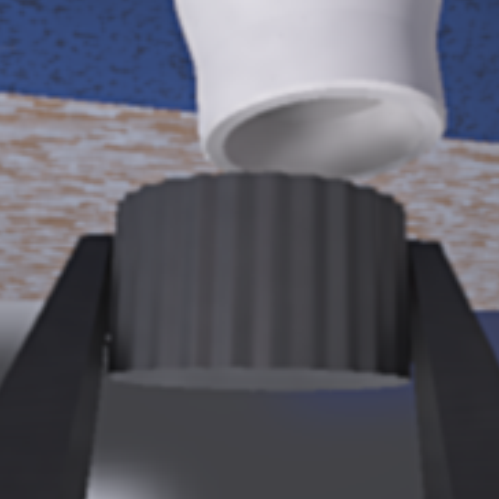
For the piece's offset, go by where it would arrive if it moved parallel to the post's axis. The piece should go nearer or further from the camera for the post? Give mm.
Further, 3 mm.

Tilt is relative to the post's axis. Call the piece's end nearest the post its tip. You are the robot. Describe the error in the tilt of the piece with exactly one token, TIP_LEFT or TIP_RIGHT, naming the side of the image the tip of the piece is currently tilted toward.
TIP_RIGHT

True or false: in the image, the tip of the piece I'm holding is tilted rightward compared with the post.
True

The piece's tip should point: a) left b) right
a

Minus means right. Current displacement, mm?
13 mm

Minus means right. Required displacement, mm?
-13 mm

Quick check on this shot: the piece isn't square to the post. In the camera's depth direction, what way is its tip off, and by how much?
Toward the camera, 3°

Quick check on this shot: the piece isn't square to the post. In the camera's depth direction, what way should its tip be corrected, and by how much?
Away from the camera, 3°

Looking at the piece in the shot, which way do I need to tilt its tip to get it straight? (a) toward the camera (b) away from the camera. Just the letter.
b
